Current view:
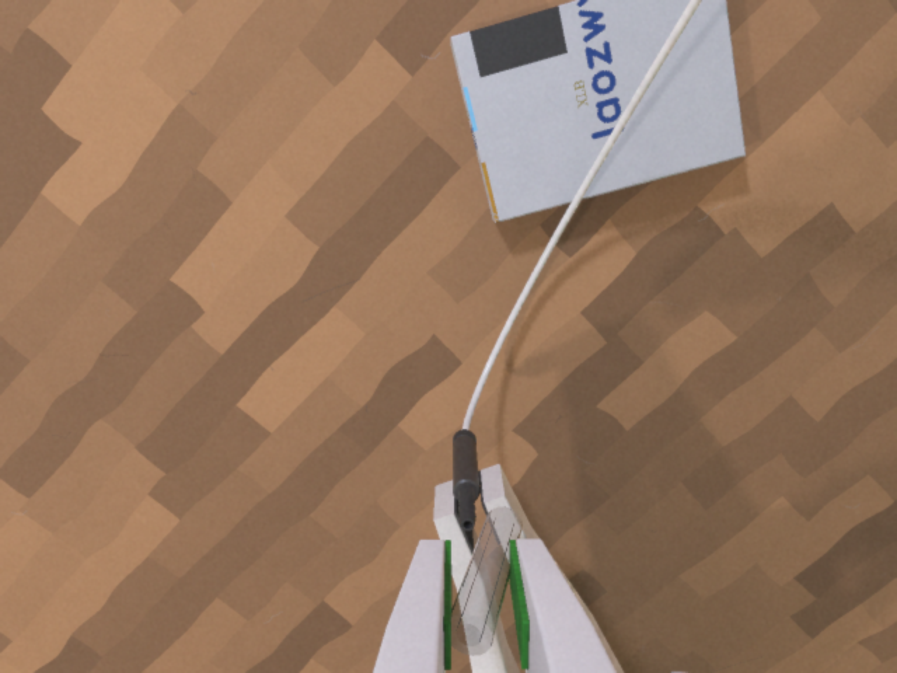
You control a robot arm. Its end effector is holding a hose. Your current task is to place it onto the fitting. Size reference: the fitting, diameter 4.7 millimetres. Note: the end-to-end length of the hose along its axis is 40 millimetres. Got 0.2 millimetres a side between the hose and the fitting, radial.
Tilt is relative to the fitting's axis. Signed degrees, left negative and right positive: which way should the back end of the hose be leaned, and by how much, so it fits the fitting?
+14°

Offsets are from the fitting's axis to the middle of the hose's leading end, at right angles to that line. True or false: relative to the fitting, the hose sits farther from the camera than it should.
False

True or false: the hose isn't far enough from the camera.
True

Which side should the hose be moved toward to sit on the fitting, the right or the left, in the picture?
left
